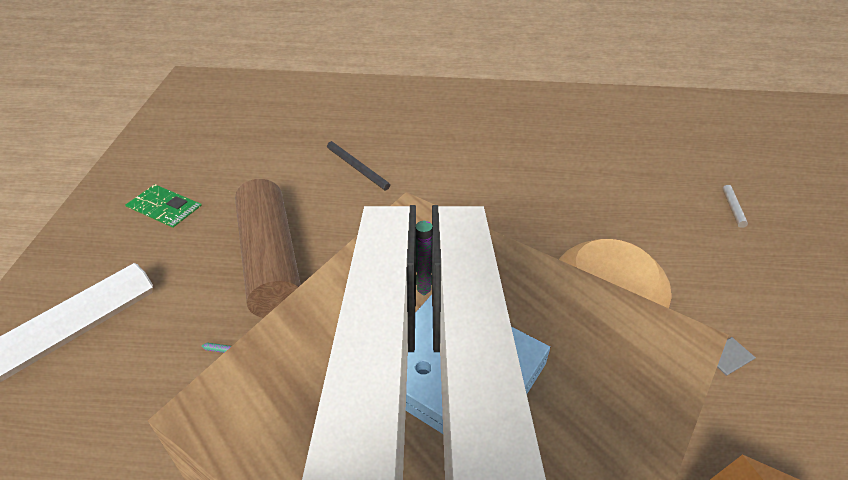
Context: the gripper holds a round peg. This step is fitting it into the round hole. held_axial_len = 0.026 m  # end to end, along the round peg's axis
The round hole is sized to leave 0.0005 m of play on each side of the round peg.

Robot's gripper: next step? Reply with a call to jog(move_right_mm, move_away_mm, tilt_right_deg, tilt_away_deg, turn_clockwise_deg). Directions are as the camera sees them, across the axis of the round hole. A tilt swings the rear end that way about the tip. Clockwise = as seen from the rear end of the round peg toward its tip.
jog(0.1, -0.1, 1, 0, 0)
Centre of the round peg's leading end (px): [424, 294]
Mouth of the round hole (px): [423, 367]
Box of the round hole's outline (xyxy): [415, 360, 431, 373]
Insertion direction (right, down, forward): [-0.01, 0.72, 0.69]
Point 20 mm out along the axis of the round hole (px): [423, 330]
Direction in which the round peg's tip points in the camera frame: [0.00, 0.73, 0.68]

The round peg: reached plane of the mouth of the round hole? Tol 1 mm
No
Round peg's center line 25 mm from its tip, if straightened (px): [424, 230]
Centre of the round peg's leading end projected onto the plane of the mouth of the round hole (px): [422, 366]
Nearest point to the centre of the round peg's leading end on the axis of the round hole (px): [424, 294]
